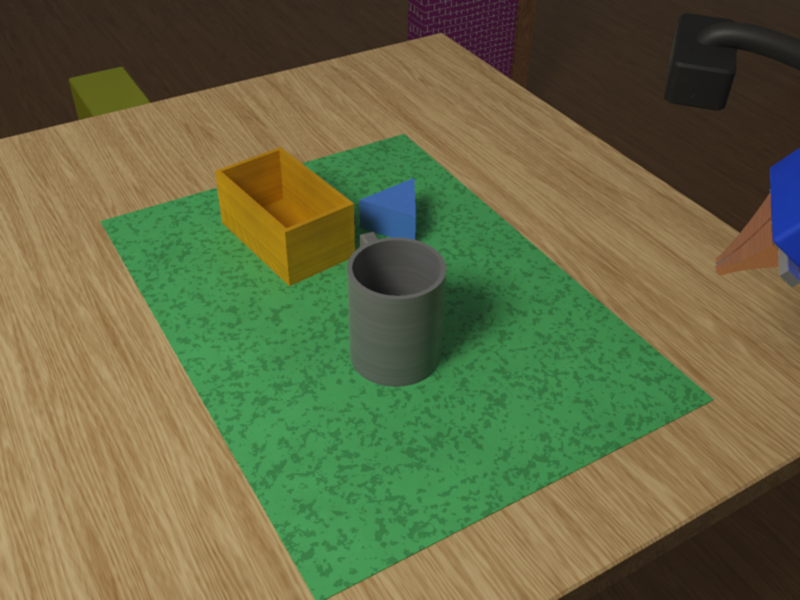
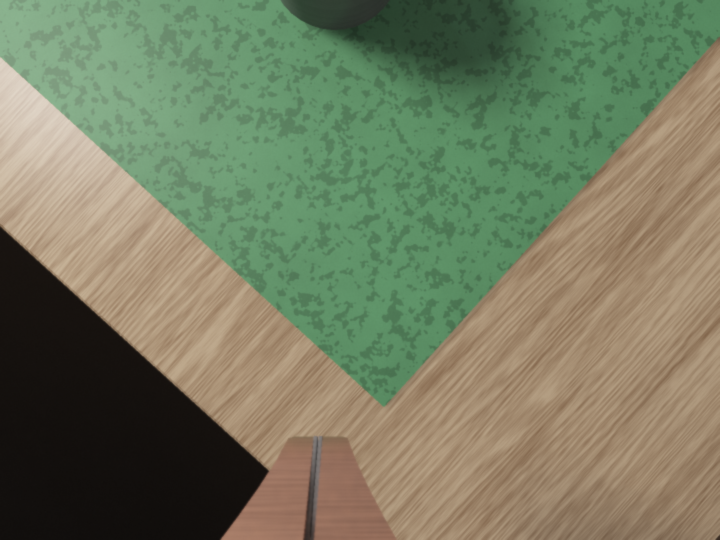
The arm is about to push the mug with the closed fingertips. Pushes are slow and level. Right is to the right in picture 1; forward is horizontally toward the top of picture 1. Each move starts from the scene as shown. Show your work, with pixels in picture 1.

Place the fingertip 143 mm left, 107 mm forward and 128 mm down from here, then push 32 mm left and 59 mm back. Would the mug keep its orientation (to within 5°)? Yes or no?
Center of mass: (392, 312)
Path: (465, 307) to (427, 357)
Looking along the push, its line passes 31 mm left of the center of mass.
Pushing on the left turns it clockwise.
Answer: No

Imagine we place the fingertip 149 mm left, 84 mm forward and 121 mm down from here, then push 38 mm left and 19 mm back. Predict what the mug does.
Center of mass: (392, 312)
Path: (460, 319) to (412, 335)
Looking along the push, its line passes 6 mm left of the center of mass.
Pushing on the left turns it clockwise.
Answer: It slides, and turns clockwise by about 15° (seen from above).
